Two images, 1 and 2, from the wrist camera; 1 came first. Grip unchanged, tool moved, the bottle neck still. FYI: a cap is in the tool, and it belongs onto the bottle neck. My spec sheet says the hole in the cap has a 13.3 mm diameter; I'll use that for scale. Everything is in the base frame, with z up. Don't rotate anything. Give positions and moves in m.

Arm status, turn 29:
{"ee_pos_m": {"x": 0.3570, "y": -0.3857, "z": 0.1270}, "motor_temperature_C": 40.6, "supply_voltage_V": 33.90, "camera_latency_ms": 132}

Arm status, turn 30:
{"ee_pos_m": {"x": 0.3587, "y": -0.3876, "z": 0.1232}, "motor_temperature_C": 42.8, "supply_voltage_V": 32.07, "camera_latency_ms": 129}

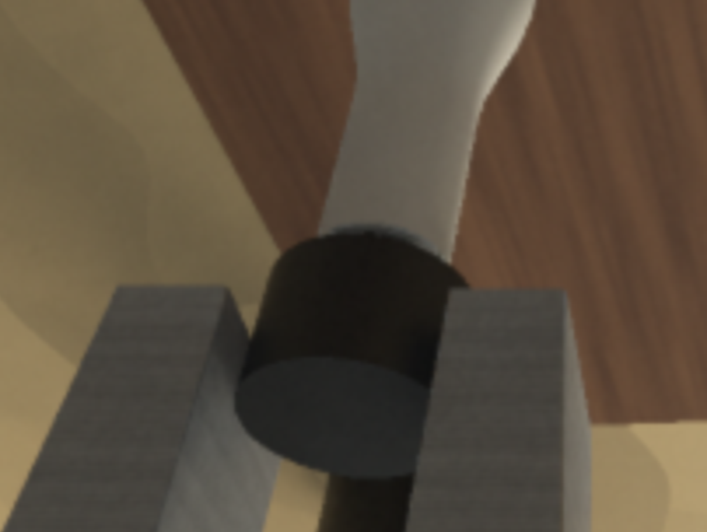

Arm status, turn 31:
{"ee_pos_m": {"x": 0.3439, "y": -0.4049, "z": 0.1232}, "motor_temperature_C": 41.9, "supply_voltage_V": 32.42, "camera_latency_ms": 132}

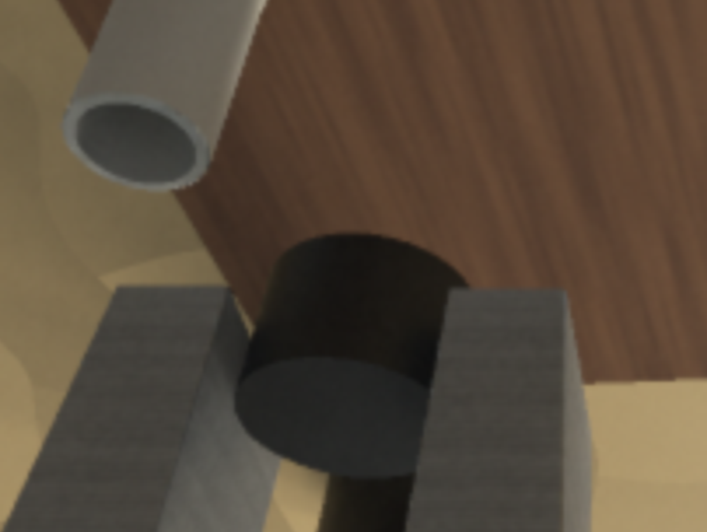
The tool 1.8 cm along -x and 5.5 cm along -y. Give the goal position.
{"x": 0.3259, "y": -0.4599, "z": 0.1232}
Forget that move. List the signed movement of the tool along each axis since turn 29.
{"x": -0.0131, "y": -0.0192, "z": -0.0038}
